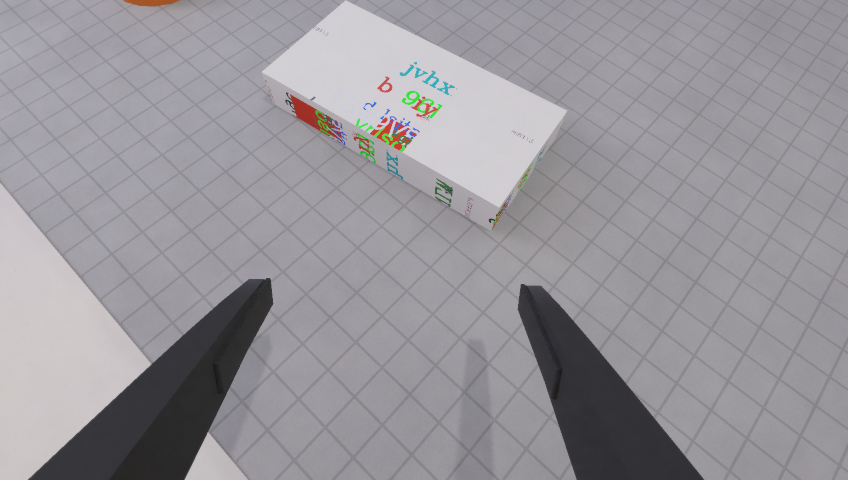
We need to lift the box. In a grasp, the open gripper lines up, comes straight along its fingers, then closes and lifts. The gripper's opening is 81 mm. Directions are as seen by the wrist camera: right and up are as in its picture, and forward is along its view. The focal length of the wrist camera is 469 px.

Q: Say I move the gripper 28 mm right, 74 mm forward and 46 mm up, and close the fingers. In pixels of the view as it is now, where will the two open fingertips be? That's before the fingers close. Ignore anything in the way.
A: (380, 178) and (546, 183)

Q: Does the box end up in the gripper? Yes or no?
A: No

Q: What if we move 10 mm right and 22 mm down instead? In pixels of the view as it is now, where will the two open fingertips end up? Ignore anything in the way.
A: (304, 358) and (550, 362)

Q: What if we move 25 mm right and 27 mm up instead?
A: (347, 207) and (593, 214)

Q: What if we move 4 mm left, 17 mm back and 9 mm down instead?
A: (238, 328) and (516, 334)
